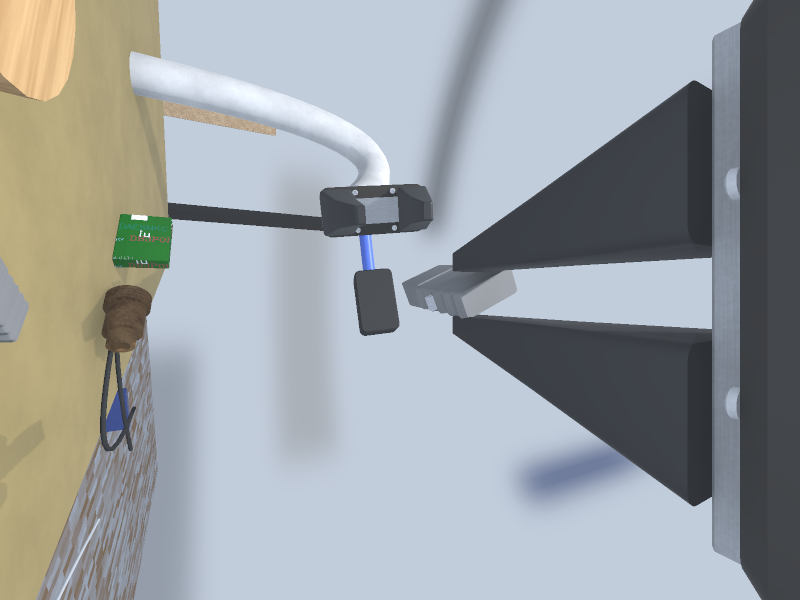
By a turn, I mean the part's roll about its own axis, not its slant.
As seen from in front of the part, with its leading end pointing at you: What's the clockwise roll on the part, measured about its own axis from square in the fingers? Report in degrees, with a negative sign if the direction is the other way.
24
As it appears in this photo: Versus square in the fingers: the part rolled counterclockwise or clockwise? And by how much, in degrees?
24° counterclockwise
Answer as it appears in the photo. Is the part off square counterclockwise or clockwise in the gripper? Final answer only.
counterclockwise
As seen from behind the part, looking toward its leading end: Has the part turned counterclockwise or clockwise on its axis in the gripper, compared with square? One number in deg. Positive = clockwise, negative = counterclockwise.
-24
